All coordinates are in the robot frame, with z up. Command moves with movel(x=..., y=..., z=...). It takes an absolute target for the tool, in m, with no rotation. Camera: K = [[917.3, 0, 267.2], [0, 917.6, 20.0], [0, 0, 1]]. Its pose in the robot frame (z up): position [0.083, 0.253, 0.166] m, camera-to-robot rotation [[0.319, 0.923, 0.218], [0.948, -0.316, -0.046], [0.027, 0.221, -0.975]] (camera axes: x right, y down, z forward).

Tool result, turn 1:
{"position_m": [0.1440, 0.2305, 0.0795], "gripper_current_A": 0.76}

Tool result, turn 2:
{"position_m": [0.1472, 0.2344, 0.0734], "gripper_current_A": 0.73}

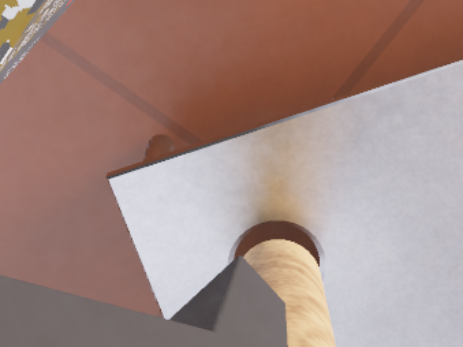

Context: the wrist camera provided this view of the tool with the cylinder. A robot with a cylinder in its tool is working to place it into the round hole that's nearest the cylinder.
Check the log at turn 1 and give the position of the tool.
[0.1440, 0.2305, 0.0795]

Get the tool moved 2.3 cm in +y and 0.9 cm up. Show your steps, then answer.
Now at [0.1472, 0.2344, 0.0734]
Move by [0.0000, 0.0230, 0.0090]
x: 0.1472 + 0.0000 = 0.1472
y: 0.2344 + 0.0230 = 0.2574
z: 0.0734 + 0.0090 = 0.0824
Final answer: movel(x=0.1472, y=0.2574, z=0.0824)

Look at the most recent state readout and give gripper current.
0.73 A
